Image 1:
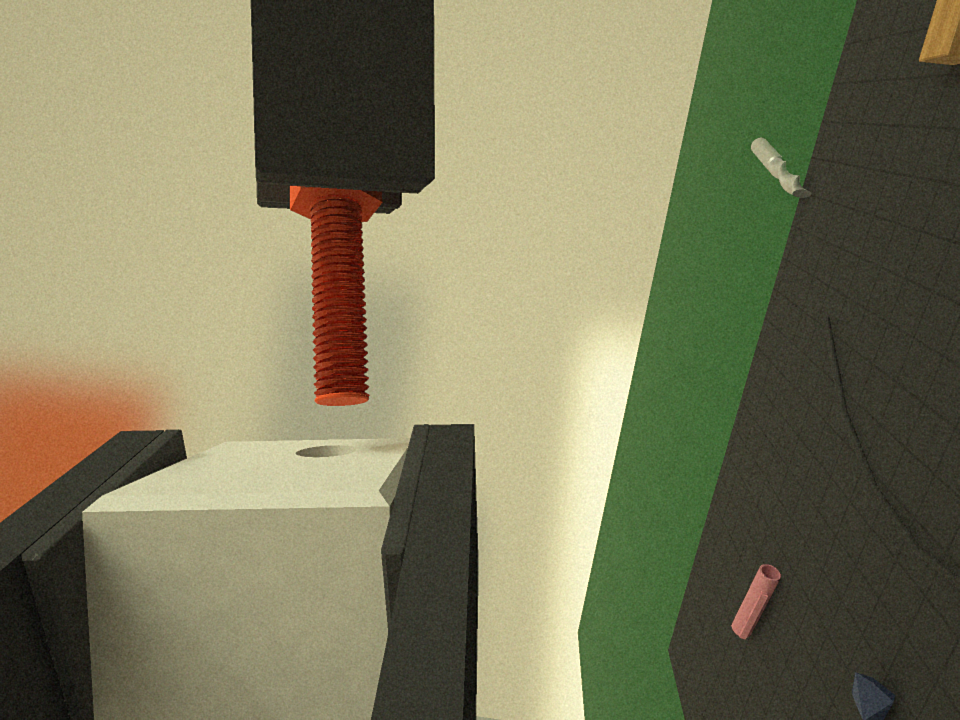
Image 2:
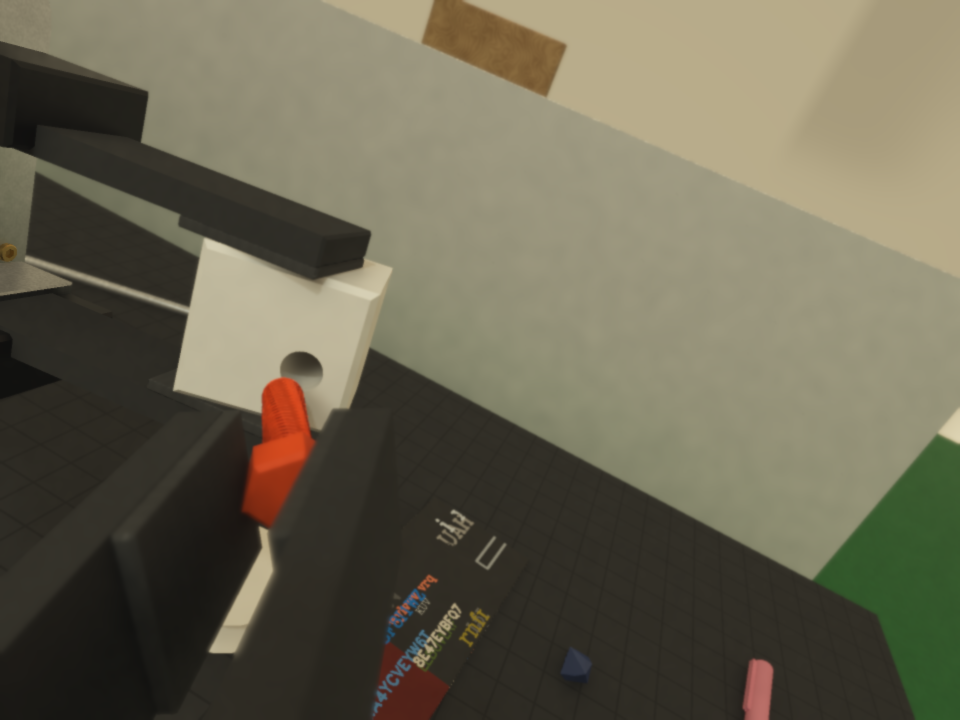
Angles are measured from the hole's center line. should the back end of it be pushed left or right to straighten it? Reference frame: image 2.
left
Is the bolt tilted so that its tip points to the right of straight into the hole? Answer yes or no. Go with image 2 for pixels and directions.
no
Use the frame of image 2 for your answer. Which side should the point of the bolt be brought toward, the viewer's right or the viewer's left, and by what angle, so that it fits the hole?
The viewer's right, 16°
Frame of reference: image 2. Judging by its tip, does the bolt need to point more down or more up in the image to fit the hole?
down
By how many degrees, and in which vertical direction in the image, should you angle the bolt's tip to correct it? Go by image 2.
2° down
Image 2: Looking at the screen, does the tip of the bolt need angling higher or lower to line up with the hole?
Lower
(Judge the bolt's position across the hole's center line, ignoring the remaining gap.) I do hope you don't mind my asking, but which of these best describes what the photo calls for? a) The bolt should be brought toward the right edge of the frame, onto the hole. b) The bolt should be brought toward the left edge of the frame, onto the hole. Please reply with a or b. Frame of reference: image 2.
a
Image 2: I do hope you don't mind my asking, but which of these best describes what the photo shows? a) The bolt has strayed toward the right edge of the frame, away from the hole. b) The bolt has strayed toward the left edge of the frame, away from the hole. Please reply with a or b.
b
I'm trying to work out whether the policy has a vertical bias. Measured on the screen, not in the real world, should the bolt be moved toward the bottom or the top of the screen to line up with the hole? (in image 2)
Top
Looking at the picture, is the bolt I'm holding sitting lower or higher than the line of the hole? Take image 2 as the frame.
lower
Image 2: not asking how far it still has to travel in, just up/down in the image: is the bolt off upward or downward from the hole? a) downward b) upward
a
